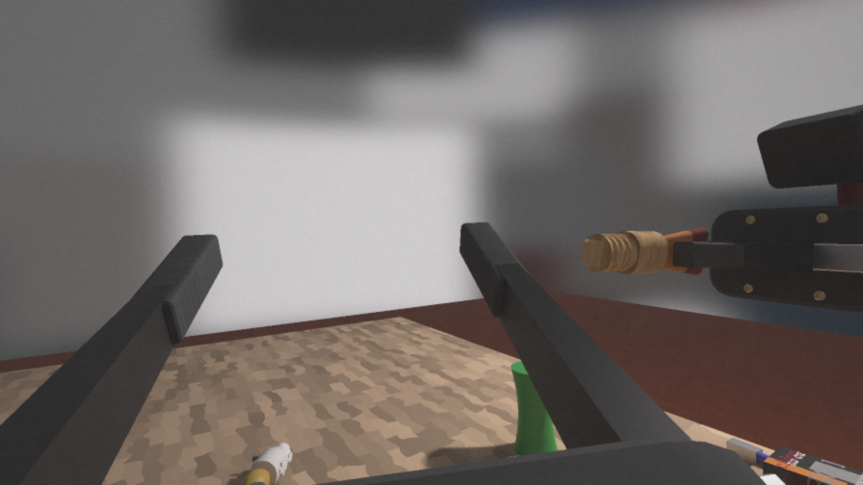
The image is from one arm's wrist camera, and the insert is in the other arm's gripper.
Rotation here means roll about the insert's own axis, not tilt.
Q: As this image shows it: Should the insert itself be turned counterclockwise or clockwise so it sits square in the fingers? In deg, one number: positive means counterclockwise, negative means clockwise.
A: +9.3
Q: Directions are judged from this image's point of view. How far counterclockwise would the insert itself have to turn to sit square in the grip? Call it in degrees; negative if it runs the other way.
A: +9.3
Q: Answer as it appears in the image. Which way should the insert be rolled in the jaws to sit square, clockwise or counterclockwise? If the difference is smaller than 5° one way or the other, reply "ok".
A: Counterclockwise
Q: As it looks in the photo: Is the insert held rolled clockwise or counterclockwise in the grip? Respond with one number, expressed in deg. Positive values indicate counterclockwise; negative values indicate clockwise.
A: -9.3
